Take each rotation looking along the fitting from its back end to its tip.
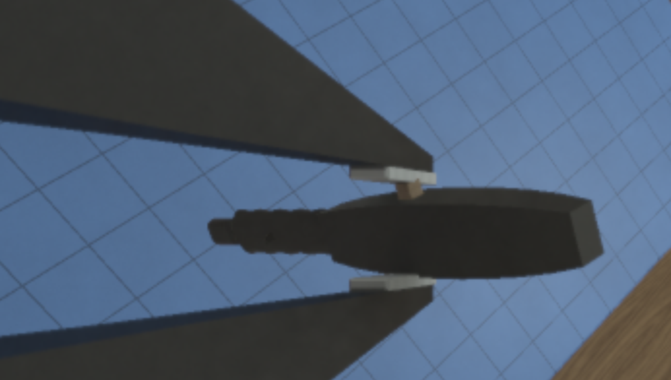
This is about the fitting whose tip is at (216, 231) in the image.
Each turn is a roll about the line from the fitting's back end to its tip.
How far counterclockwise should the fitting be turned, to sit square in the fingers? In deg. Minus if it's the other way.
-21
